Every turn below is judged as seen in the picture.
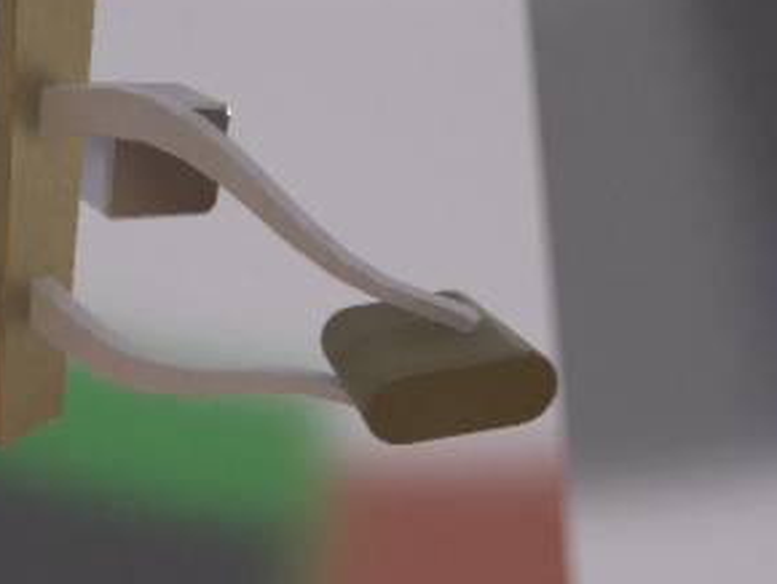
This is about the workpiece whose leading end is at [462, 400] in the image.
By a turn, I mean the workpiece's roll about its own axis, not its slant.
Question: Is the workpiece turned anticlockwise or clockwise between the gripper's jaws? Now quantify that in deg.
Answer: 17° anticlockwise
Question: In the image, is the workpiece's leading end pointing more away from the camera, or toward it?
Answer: Toward
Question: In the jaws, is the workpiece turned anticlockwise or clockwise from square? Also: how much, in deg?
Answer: 17° anticlockwise
